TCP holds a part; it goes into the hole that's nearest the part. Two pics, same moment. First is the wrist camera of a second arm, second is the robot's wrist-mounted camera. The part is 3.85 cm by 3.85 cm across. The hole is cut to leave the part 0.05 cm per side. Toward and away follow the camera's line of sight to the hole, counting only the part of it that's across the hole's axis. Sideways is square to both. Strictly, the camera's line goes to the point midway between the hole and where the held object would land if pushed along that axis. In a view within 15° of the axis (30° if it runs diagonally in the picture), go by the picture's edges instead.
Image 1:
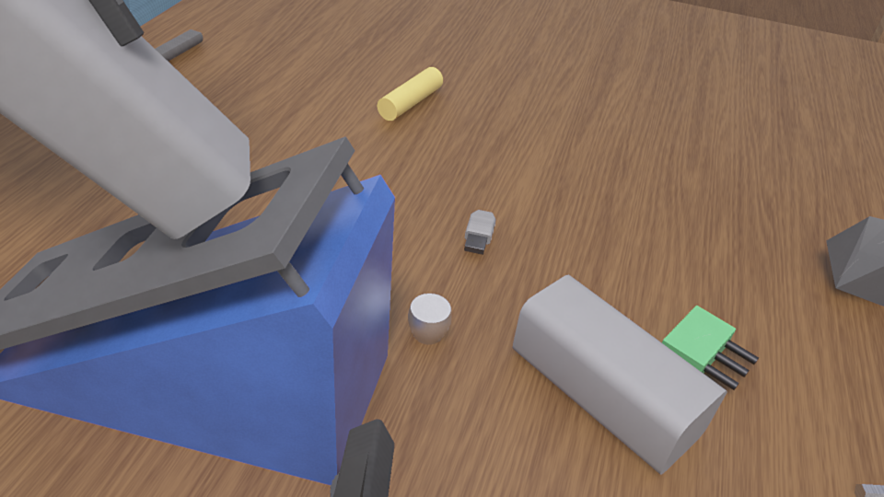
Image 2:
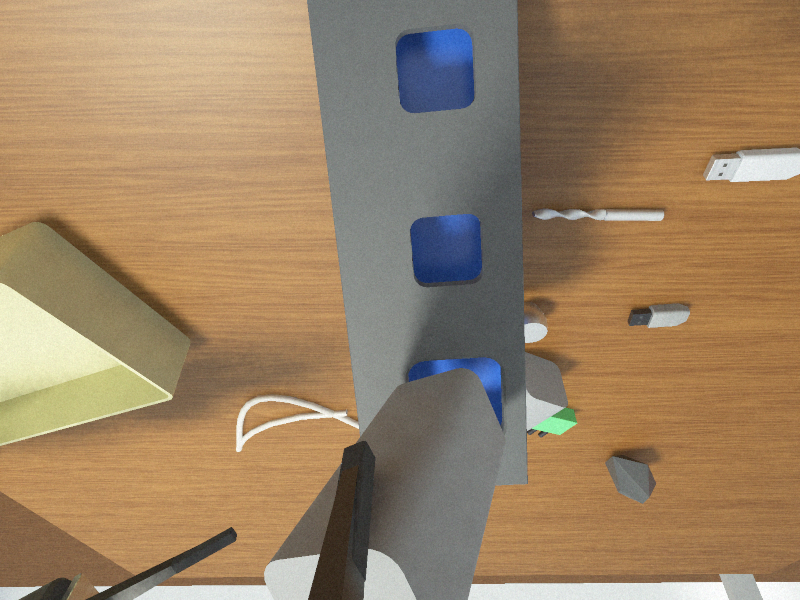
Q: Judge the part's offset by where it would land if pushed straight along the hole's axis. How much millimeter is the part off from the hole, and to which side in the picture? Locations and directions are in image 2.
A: 4 mm to the left

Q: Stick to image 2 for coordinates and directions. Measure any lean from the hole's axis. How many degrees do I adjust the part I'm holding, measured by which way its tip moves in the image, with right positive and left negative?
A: -16°

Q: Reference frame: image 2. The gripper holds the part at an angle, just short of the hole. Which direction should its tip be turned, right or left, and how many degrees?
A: Left, 16 degrees

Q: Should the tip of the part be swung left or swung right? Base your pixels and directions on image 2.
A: It should be swung left.

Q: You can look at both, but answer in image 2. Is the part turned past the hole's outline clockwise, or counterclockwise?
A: counterclockwise

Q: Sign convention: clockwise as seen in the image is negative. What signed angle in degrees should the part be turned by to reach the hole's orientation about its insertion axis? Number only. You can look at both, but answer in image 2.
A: -20

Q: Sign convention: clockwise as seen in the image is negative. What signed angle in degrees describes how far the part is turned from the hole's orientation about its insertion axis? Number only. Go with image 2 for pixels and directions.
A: 20
